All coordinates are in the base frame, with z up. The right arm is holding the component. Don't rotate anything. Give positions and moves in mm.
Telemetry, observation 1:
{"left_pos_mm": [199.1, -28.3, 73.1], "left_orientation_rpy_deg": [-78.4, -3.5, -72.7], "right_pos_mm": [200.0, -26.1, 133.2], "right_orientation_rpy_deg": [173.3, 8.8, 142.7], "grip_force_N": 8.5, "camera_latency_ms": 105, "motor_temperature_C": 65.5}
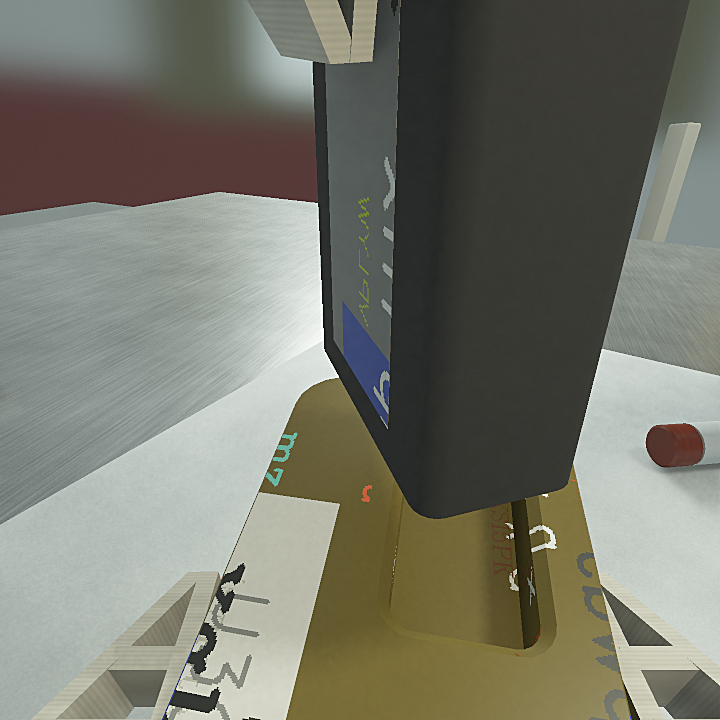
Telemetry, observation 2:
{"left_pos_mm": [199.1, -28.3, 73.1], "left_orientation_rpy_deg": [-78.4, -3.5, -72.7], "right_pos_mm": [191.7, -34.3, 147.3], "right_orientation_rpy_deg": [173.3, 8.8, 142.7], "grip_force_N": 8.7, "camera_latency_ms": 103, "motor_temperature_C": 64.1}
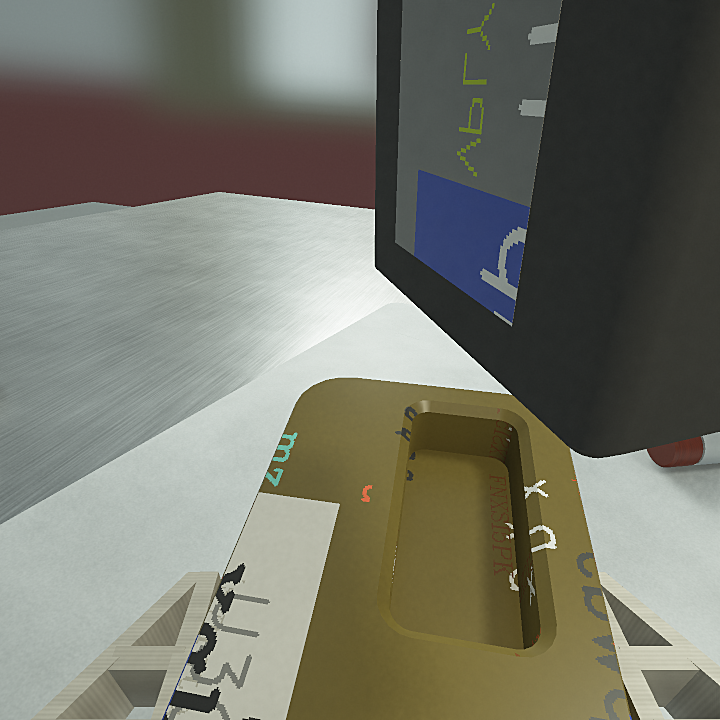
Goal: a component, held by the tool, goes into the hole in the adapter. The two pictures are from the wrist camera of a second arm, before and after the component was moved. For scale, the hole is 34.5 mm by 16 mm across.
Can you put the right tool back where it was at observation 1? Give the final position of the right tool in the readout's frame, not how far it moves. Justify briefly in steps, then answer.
Now at [191.7, -34.3, 147.3]
Move by [8.3, 8.2, -14.1]
x: 191.7 + 8.3 = 200.0
y: -34.3 + 8.2 = -26.1
z: 147.3 - 14.1 = 133.2
So: [200.0, -26.1, 133.2]
